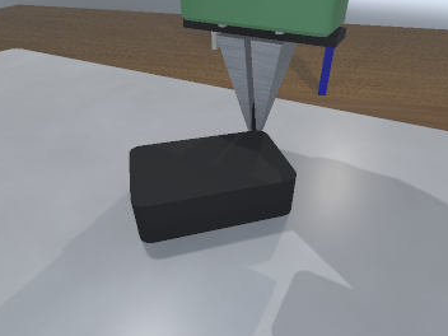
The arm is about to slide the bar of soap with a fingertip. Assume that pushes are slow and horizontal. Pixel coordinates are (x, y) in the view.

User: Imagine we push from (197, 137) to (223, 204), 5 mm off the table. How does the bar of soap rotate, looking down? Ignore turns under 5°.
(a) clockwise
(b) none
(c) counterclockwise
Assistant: a
